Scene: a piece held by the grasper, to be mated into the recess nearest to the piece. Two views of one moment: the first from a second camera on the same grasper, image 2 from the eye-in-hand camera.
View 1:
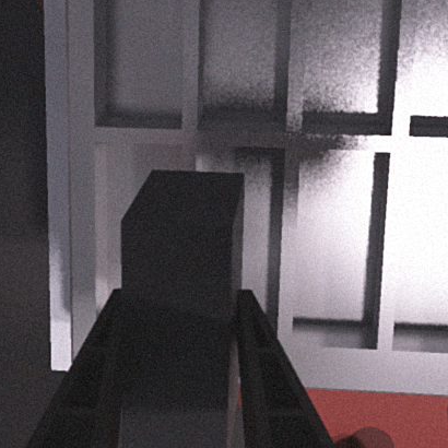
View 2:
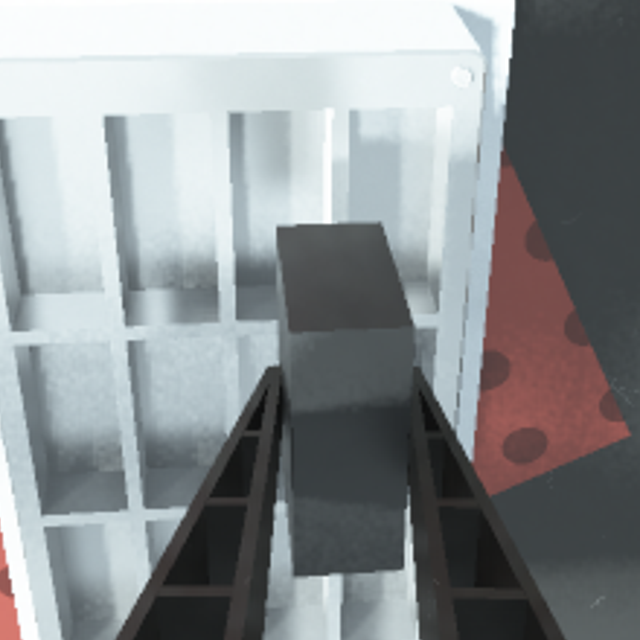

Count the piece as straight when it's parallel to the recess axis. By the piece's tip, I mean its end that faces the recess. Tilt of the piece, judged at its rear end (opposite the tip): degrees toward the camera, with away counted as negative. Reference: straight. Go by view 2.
2°
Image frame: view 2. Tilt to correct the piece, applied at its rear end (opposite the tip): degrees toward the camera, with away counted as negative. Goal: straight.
-2°
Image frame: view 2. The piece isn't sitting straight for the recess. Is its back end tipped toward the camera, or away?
Toward
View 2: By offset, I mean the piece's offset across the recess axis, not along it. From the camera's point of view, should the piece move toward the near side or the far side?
Toward the near side.
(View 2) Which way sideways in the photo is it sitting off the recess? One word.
right
